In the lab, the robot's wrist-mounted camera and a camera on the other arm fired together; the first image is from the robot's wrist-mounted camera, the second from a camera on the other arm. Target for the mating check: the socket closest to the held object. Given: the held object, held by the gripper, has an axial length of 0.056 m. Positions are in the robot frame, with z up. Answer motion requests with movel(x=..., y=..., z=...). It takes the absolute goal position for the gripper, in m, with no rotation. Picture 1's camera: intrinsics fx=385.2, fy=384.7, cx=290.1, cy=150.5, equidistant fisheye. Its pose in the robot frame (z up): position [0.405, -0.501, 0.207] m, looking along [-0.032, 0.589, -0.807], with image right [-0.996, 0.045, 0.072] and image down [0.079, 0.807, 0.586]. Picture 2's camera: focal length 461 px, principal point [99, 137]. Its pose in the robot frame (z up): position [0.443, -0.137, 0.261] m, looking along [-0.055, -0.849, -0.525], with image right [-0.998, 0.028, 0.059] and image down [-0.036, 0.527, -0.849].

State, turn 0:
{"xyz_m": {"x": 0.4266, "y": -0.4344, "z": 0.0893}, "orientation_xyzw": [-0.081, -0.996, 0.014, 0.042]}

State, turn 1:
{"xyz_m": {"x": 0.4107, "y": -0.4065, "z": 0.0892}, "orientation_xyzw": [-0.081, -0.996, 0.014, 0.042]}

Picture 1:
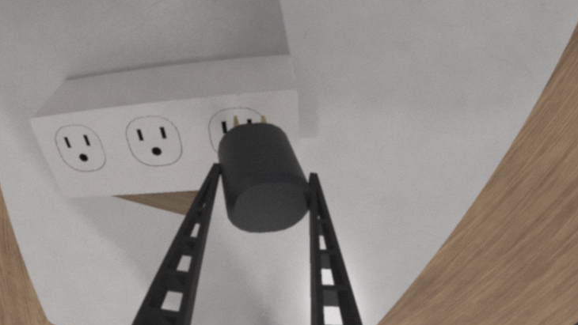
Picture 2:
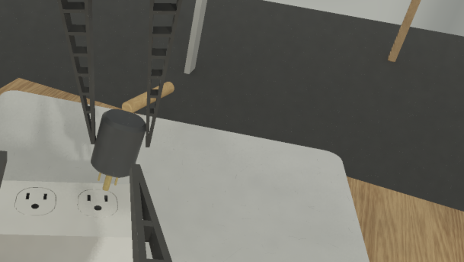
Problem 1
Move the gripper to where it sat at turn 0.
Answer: movel(x=0.4266, y=-0.4344, z=0.0893)
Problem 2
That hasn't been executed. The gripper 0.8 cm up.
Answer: movel(x=0.4107, y=-0.4065, z=0.0972)
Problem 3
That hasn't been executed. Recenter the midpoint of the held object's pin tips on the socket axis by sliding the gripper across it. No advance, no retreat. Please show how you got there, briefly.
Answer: Now at {"x": 0.4107, "y": -0.4065, "z": 0.0892}
Move by {"x": 0.0060, "y": 0.0082, "z": 0.0000}
x: 0.4107 + 0.0060 = 0.4167
y: -0.4065 + 0.0082 = -0.3983
z: 0.0892 + 0.0000 = 0.0892
Answer: movel(x=0.4167, y=-0.3983, z=0.0892)
